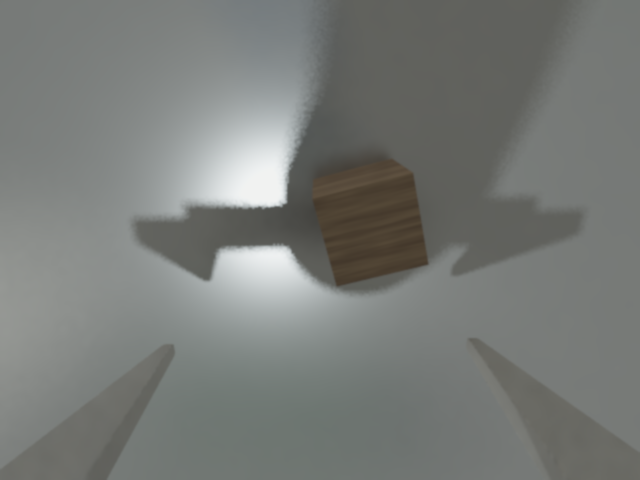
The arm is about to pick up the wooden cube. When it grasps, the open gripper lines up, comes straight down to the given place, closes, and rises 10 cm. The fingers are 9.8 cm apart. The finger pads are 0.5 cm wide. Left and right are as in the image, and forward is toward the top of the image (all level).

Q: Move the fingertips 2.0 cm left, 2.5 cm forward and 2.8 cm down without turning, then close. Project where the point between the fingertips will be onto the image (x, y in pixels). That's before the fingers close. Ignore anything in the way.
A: (266, 246)

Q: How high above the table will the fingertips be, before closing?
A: 0.8 cm

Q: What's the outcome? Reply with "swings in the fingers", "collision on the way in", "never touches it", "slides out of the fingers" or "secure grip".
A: collision on the way in

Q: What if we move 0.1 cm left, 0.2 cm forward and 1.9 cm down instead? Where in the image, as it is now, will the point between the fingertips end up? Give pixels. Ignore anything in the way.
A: (317, 309)
